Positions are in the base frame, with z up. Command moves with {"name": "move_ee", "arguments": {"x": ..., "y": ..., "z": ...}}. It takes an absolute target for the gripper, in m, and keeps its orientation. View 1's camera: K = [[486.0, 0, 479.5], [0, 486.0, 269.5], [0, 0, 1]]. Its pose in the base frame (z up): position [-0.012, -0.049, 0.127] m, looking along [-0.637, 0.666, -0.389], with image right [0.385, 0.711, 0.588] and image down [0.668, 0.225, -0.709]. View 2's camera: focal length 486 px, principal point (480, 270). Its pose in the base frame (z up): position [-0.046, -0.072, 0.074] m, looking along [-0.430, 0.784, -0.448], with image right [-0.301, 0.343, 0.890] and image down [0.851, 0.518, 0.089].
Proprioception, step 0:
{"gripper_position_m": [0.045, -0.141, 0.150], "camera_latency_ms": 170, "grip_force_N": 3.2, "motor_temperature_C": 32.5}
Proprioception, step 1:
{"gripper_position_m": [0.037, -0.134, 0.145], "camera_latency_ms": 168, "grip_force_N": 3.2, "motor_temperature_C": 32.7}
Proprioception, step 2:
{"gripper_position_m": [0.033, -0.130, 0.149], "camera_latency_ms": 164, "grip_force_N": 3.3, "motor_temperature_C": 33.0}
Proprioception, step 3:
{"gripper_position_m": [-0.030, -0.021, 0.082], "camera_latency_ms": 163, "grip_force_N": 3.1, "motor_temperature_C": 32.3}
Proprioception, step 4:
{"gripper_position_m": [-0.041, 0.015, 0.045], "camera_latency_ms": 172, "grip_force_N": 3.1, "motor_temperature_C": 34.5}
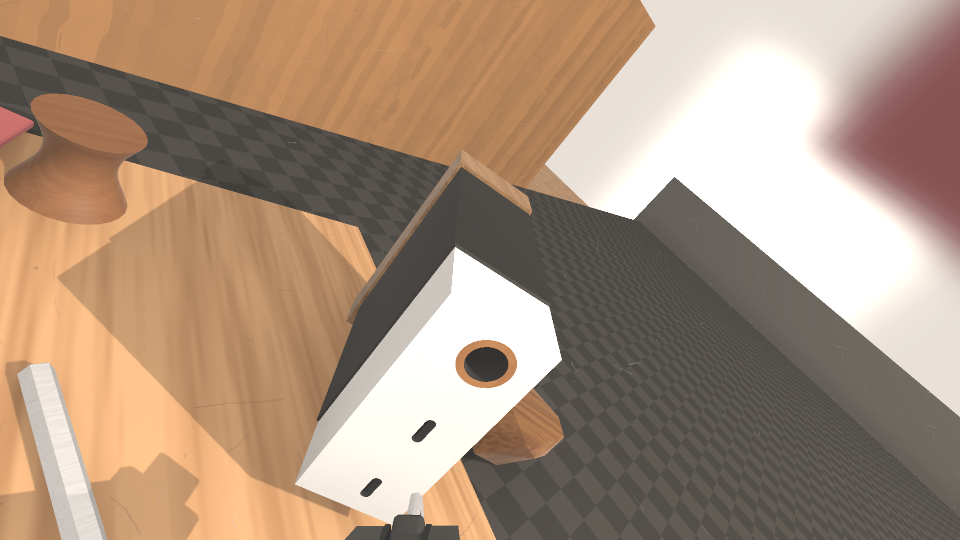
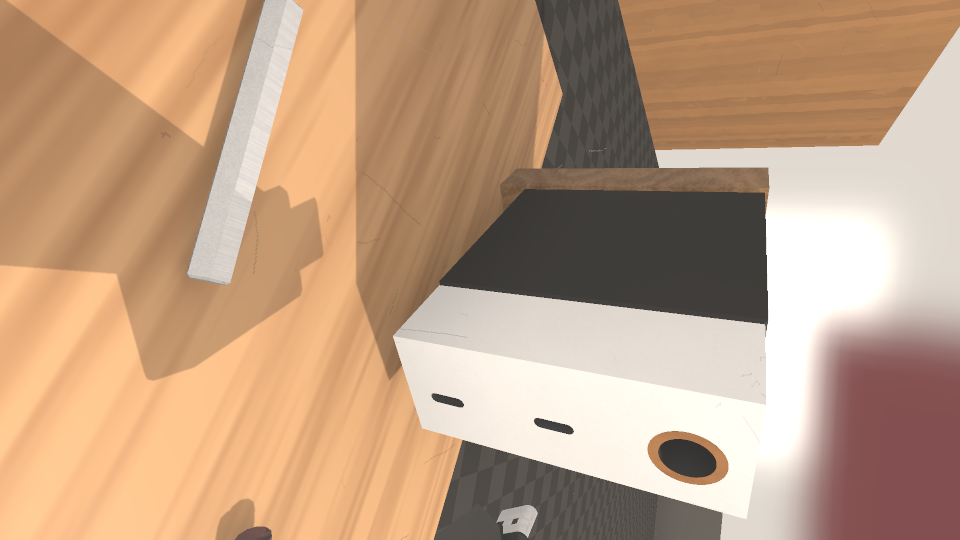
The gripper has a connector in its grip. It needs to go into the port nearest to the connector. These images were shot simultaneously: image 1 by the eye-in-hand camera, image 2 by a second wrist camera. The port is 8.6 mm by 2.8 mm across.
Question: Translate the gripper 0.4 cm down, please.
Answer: {"name": "move_ee", "arguments": {"x": -0.041, "y": 0.015, "z": 0.041}}
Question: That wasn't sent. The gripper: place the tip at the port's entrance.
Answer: {"name": "move_ee", "arguments": {"x": -0.058, "y": 0.024, "z": 0.045}}
